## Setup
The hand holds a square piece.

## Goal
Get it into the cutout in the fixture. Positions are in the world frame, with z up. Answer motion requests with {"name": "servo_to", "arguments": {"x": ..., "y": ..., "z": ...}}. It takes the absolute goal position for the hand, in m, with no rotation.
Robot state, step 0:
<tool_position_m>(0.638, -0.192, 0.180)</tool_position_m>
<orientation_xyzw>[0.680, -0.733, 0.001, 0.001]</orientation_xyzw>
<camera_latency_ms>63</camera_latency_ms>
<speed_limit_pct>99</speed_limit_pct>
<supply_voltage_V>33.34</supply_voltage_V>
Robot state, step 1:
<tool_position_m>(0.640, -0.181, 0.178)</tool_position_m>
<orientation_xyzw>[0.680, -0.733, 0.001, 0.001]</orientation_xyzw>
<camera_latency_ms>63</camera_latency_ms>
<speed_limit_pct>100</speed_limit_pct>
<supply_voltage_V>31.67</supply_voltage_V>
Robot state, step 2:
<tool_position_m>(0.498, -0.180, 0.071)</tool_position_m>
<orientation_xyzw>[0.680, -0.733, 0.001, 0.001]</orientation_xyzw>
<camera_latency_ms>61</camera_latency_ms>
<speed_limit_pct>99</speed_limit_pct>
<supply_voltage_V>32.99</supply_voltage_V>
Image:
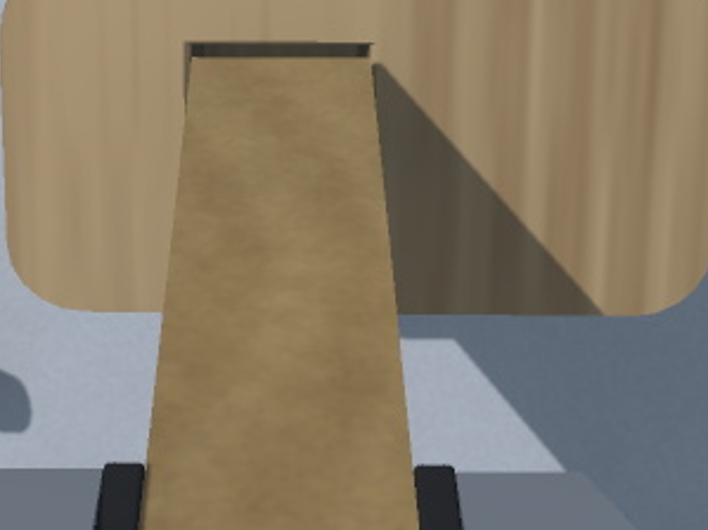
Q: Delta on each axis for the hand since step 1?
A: (-0.142, 0.001, -0.107)
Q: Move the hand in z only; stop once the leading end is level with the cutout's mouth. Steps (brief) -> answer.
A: Now at (0.498, -0.180, 0.071)
Move by (0.000, 0.000, -0.001)
x: 0.498 + 0.000 = 0.498
y: -0.180 + 0.000 = -0.180
z: 0.071 - 0.001 = 0.070
Answer: {"name": "servo_to", "arguments": {"x": 0.498, "y": -0.180, "z": 0.070}}
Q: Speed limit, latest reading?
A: 99%
